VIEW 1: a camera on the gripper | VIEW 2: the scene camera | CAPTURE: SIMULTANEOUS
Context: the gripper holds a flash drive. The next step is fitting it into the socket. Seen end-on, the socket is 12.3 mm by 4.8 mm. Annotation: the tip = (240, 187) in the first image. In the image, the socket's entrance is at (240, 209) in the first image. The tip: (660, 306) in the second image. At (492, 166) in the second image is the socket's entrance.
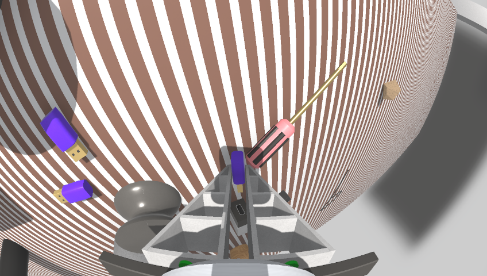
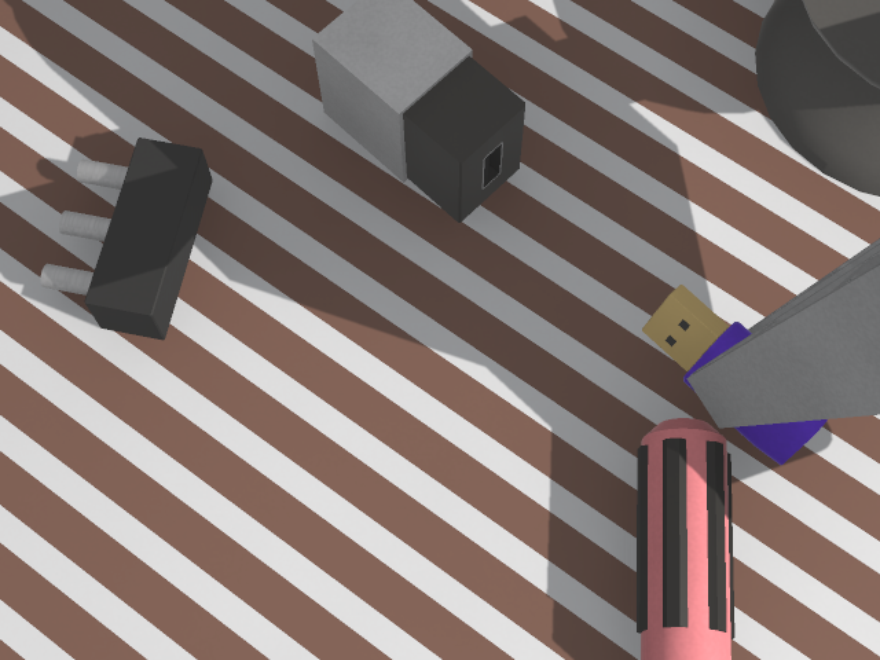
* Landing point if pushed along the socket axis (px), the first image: (240, 210)
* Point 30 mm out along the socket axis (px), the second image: (604, 262)
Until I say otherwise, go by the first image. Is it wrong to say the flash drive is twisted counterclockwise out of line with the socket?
Yes
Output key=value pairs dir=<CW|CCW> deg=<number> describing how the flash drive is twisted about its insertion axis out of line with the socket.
dir=CW deg=24
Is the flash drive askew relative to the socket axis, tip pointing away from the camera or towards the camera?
Towards
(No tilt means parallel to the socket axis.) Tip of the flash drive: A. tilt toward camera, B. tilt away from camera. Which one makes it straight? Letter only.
B
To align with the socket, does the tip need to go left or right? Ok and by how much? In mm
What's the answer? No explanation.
Left, 0.6 mm
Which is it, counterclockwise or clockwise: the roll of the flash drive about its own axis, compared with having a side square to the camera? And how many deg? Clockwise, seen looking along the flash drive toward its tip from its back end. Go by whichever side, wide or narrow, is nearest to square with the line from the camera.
Clockwise, 5°
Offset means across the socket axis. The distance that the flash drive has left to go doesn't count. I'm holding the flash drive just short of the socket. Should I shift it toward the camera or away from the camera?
I should shift it away from the camera.
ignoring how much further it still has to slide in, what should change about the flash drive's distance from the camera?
make it farther
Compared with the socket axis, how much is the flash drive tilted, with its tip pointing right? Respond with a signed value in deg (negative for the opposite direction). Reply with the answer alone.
3
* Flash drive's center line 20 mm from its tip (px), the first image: (238, 171)
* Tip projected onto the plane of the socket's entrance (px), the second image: (492, 162)
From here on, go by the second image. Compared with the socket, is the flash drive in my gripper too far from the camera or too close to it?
It's too close to the camera.
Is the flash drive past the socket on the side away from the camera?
No
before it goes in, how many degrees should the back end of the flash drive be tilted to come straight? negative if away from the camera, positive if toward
+5°
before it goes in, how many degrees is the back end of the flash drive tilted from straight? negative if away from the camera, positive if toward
-5°
